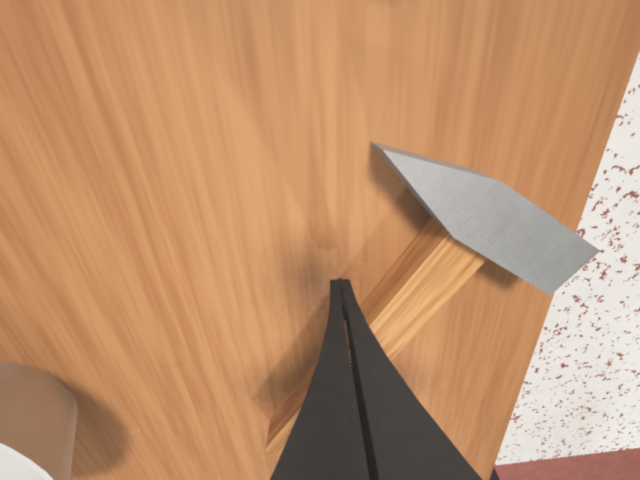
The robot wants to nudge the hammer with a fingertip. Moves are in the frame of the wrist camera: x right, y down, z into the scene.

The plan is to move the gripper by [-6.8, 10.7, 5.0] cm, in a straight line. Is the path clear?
Yes.

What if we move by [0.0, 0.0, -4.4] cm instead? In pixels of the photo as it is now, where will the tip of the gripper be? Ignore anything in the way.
[349, 307]

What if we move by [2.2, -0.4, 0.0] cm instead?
[388, 275]

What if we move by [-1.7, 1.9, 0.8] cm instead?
[301, 321]

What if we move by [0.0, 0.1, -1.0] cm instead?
[341, 290]

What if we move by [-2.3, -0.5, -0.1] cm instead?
[287, 274]

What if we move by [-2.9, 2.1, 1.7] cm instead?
[278, 321]
